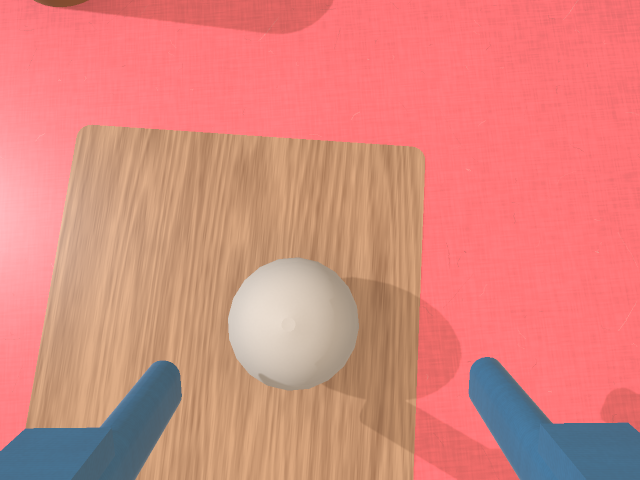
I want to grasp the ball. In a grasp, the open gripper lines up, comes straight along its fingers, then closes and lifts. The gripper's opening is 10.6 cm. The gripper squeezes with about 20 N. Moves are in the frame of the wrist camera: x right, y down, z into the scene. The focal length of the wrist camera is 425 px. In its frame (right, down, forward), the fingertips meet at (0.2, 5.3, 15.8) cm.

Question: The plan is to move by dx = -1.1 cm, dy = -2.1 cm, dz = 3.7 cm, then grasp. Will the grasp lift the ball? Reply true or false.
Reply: true

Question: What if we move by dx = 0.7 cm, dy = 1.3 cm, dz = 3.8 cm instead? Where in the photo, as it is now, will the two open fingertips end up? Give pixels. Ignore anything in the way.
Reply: (224, 383) and (455, 381)

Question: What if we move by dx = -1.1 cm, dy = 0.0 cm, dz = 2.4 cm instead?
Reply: (175, 364) and (423, 362)

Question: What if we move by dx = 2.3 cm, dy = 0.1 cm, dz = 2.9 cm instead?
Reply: (256, 362) and (499, 360)

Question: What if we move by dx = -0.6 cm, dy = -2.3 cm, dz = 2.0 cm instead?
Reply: (183, 313) and (436, 310)

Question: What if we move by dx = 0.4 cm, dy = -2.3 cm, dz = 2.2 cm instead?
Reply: (207, 311) and (458, 308)
